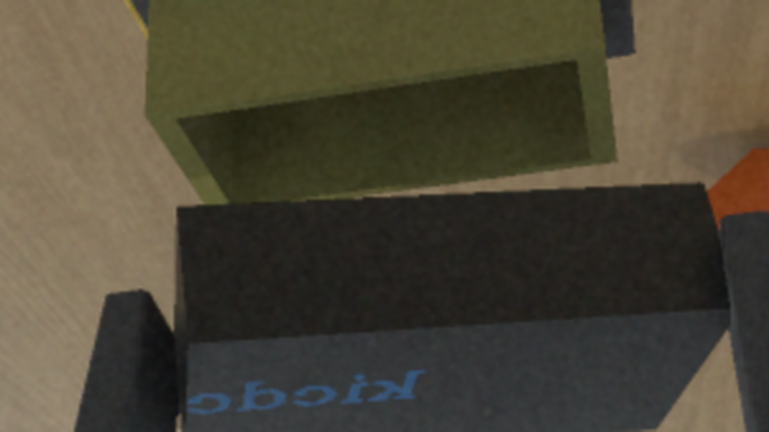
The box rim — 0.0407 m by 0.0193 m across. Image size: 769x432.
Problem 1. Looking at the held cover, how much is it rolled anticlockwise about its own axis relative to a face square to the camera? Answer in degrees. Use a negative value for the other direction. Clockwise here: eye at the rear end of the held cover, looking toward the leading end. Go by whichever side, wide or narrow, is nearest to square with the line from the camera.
-15
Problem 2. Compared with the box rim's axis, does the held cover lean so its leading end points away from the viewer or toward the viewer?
away
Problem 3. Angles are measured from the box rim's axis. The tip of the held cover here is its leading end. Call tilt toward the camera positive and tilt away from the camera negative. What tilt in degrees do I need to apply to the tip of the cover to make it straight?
+4°
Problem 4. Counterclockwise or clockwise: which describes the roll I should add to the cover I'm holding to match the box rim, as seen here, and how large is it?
Counterclockwise, 20°.
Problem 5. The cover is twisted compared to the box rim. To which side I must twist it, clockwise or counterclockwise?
Counterclockwise
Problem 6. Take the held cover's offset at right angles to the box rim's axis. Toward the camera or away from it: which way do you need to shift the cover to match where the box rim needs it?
Toward
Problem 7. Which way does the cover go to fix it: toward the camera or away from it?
Toward the camera, 1.2 mm.
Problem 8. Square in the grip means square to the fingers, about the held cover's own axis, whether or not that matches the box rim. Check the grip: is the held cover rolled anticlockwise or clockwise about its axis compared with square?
clockwise
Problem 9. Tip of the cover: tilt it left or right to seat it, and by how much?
Right by 7°
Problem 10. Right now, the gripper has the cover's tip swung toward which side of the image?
Left
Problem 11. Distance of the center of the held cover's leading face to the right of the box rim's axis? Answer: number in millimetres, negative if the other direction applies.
2.7
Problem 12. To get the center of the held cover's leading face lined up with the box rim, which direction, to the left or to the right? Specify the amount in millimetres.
left, 2.7 mm
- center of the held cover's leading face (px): [426, 266]
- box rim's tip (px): [390, 139]
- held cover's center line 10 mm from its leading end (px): [445, 364]
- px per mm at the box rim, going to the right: 10.8
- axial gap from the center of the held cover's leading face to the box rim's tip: 12.6 mm
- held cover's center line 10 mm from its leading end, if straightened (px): [432, 369]
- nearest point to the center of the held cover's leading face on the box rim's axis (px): [396, 261]
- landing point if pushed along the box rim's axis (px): [419, 144]
